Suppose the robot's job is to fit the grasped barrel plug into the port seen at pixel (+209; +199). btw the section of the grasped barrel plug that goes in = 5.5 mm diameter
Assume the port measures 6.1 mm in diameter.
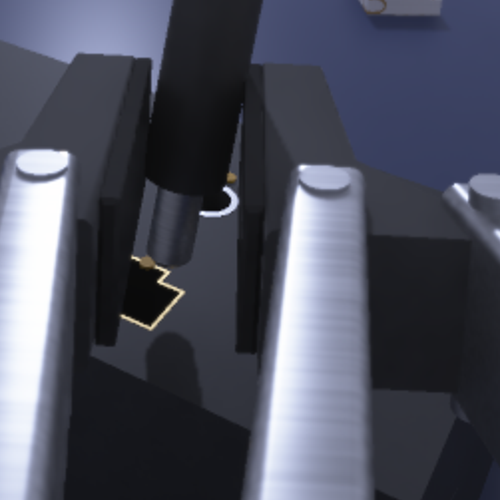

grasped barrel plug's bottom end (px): (167, 259)
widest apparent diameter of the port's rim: 44 px
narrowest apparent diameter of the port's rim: 26 px
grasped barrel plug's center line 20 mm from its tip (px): (198, 102)
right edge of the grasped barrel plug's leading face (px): (183, 261)
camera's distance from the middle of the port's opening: 16.3 cm
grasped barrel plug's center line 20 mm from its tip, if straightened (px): (180, 108)
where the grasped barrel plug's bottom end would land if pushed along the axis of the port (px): (165, 291)

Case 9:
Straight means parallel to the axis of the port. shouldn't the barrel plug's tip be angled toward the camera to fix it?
no

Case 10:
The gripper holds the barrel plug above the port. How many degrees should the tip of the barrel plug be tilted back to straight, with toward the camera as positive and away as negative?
-6°

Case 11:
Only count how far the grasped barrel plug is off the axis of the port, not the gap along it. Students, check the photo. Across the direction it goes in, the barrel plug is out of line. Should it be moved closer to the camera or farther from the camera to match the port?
Farther

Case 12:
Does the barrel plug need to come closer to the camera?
No.

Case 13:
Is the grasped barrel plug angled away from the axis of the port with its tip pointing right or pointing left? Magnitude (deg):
6° left

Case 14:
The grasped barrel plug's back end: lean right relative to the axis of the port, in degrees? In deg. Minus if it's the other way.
6
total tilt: 8°
